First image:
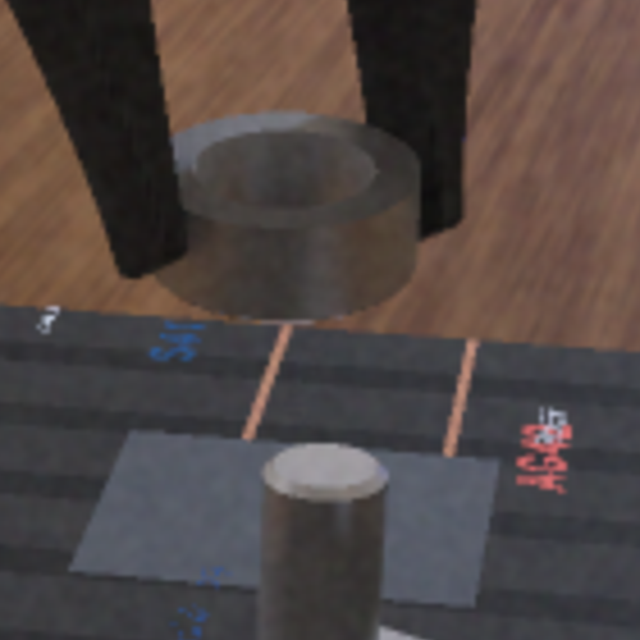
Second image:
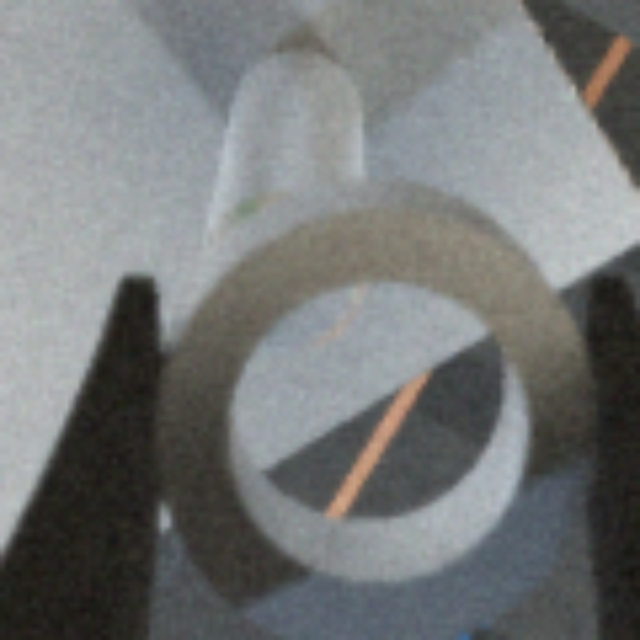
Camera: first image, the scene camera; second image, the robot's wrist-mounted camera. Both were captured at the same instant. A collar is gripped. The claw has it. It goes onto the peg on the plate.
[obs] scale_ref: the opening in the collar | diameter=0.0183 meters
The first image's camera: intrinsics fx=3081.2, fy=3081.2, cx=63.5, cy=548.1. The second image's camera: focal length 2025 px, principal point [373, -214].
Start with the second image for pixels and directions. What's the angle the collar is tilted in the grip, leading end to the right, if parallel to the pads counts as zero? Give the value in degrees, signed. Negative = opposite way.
-4

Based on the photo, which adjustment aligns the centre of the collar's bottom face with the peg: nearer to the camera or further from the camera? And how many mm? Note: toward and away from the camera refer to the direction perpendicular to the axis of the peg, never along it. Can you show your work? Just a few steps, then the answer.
The second image: leading end at [367, 382], peg at [283, 278]
The first image: leading end at [282, 260], peg at [325, 464]
Let g be the gap along the axis, d the offset away from the second image's camera, and s the offset to the right in the second image
s ≈ 6.3 mm
In the second image it looks 6.2 mm out along the axis: 0.32 g + 0.94 d - 0.06 s = 6.2
In the first image it looks 20.5 mm out along the axis: 0.91 g + 0.38 d - 0.16 s = 20.5
Solving: g = 24.1 mm, d = -1.2 mm
Final answer: 1.2 mm further

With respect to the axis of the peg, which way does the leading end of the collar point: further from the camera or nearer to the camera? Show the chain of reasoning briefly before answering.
If it were straight, the collar would be seen about 22° from end-on
It's seen about 17° from end-on
Its tail end leans 22 - 17 = 5° nearer to the camera, so its leading end points further from the camera
Final answer: Further

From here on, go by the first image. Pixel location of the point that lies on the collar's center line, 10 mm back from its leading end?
[284, 171]

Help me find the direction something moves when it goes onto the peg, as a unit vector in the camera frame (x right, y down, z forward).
[0.00, 0.90, 0.44]

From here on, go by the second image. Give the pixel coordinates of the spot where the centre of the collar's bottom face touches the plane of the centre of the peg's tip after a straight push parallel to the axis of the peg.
[363, 263]

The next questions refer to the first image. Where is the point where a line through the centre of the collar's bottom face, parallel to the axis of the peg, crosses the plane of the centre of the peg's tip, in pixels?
[275, 477]
